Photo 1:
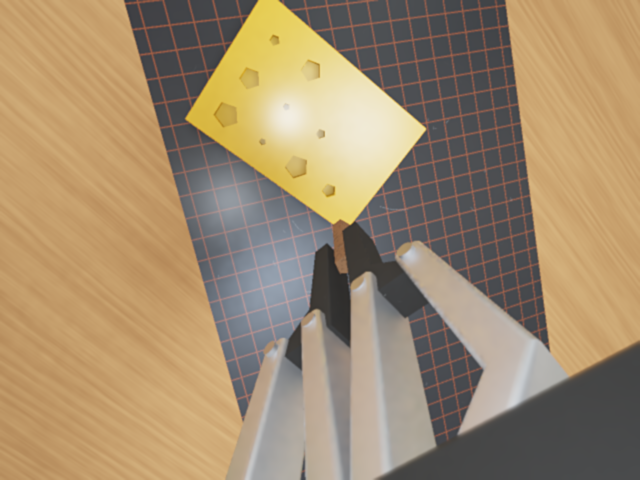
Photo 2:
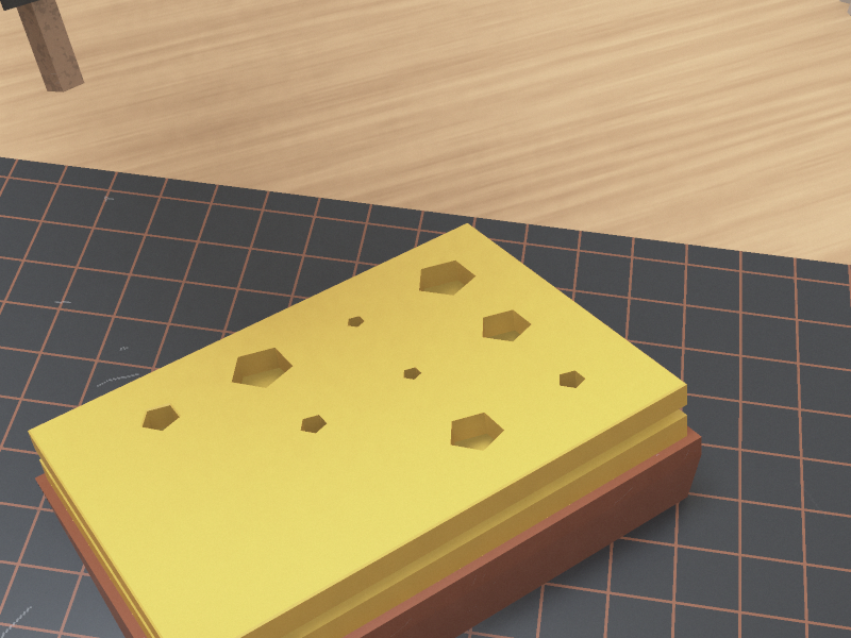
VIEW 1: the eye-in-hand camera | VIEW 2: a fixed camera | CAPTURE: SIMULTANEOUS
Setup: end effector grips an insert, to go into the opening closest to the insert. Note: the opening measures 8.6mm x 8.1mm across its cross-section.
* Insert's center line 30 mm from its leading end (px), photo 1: (345, 259)
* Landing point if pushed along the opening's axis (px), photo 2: (168, 406)
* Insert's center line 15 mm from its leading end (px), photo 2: (40, 9)
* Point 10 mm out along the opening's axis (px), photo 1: (331, 193)
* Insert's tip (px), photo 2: (67, 84)
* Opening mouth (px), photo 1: (329, 190)

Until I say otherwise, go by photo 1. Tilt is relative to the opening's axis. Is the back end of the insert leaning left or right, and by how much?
Left, 5°

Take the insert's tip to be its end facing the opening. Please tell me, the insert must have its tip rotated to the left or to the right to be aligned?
To the left.
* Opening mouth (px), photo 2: (159, 417)

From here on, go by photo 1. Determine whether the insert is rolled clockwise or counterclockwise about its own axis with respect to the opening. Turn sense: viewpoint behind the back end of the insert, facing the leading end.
Clockwise

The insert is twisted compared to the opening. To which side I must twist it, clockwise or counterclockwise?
Counterclockwise
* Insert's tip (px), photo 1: (340, 226)

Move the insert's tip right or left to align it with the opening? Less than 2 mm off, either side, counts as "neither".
Right

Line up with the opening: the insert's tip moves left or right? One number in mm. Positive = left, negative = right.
-4

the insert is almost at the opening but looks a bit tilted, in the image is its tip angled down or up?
its tip is angled up.
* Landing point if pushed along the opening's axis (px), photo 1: (323, 190)
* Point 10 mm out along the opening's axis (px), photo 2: (149, 383)
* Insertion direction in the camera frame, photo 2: [0.12, 0.78, 0.61]

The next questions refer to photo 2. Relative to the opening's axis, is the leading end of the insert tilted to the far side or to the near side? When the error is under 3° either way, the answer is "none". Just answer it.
Near side

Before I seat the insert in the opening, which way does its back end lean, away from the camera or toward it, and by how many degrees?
Away from the camera, by 8 degrees.
